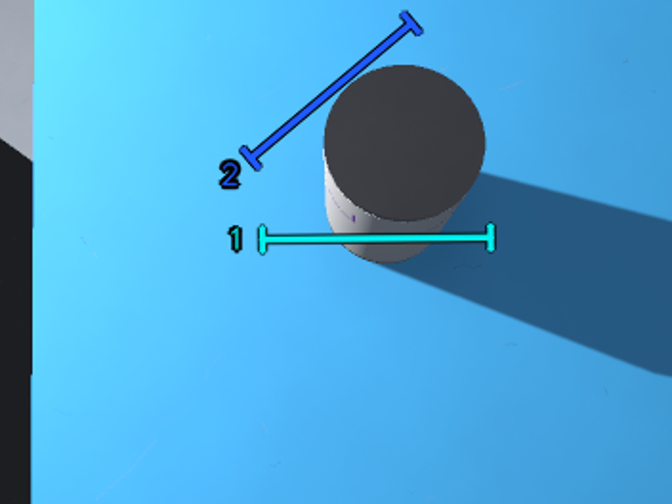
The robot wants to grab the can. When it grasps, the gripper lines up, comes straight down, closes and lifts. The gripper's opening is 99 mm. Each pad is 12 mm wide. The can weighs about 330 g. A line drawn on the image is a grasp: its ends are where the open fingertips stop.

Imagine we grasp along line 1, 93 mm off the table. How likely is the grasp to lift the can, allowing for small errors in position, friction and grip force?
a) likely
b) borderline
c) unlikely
c
